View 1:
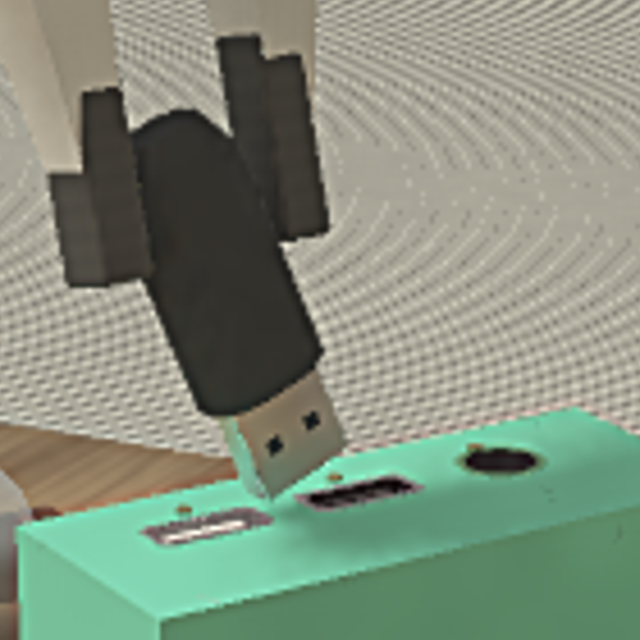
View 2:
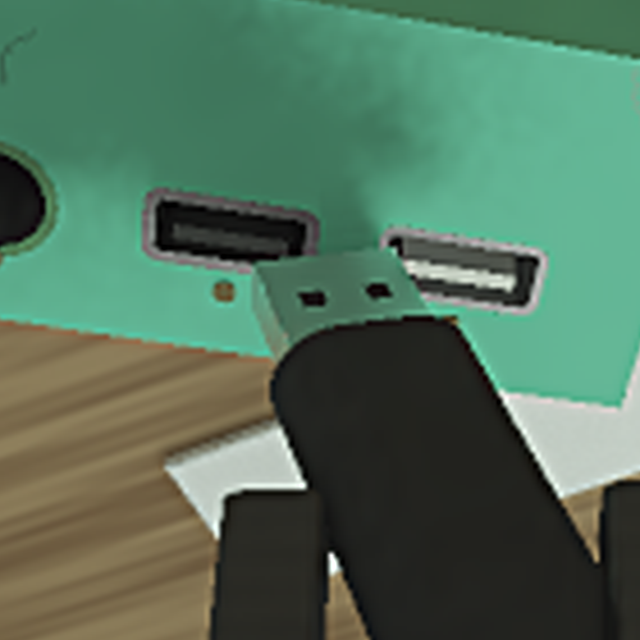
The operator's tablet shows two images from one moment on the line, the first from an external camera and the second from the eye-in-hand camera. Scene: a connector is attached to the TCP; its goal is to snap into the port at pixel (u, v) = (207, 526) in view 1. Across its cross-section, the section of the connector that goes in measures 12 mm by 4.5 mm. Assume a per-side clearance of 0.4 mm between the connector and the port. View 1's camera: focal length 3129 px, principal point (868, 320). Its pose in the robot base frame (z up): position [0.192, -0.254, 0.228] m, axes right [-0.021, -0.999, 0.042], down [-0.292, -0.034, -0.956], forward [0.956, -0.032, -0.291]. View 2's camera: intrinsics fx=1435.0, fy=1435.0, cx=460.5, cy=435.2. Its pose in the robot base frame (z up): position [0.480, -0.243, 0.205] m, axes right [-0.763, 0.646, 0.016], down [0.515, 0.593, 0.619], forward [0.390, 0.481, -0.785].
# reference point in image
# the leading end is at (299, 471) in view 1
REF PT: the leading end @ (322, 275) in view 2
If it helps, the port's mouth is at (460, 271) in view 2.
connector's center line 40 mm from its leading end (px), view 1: (170, 163)
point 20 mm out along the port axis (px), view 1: (204, 355)
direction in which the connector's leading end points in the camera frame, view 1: [0.26, 0.85, 0.46]
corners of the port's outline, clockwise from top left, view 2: (390, 232), (541, 256), (527, 308), (381, 286)
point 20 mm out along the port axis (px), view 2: (464, 414)
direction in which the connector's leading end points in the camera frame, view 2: [-0.36, -0.66, 0.66]
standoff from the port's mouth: 4.3 mm
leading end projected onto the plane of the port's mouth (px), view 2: (325, 247)
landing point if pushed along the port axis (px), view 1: (300, 506)
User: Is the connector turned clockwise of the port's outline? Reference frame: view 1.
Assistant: No.
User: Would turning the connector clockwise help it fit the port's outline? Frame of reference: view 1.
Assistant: Yes.
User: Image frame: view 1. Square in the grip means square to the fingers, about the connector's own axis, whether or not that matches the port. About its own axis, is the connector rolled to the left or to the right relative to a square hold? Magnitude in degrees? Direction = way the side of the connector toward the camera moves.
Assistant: left, 9°
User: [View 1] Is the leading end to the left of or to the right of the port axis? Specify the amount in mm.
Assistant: right, 10.2 mm
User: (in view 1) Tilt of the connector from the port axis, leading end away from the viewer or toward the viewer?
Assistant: away
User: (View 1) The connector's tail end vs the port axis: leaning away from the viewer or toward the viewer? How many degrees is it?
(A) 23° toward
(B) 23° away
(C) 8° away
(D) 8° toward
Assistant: D
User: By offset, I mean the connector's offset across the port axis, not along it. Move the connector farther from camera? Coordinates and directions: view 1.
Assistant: No
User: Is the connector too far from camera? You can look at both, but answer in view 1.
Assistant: Yes
